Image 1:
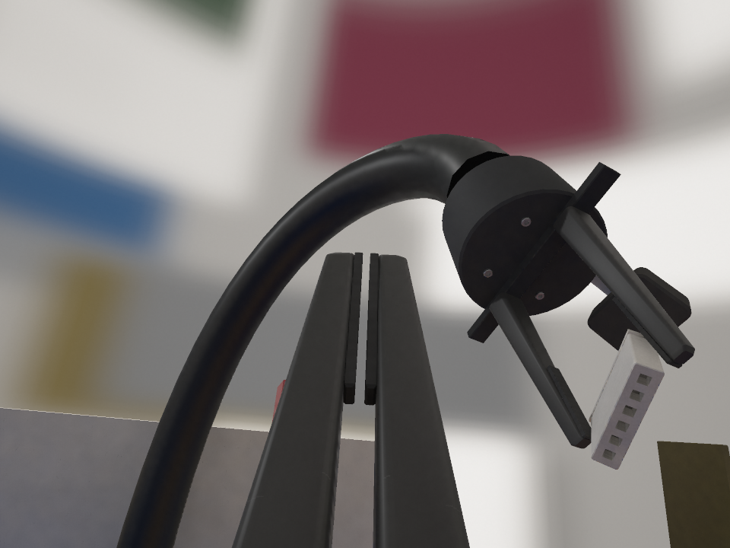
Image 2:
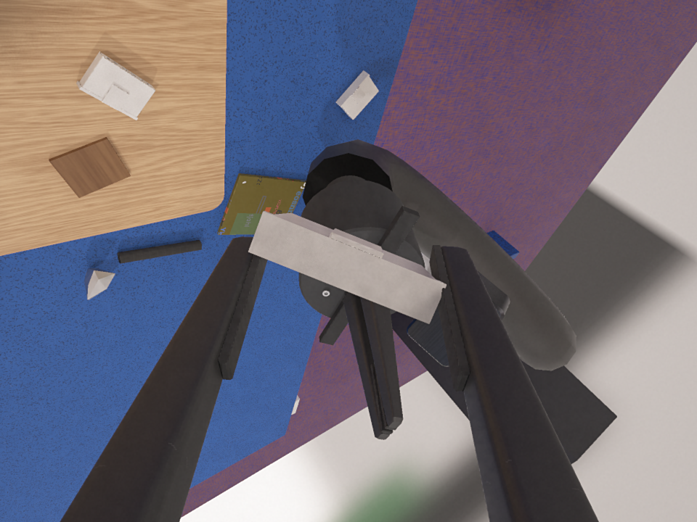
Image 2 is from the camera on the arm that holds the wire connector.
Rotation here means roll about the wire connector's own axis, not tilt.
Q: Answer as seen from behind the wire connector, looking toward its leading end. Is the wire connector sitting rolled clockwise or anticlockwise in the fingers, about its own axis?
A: clockwise

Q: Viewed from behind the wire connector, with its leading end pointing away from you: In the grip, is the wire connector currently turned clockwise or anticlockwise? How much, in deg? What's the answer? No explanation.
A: 19 deg clockwise

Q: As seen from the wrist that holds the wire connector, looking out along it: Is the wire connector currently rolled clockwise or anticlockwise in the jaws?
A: clockwise

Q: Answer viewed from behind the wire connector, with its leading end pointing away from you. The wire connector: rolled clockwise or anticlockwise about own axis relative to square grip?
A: clockwise
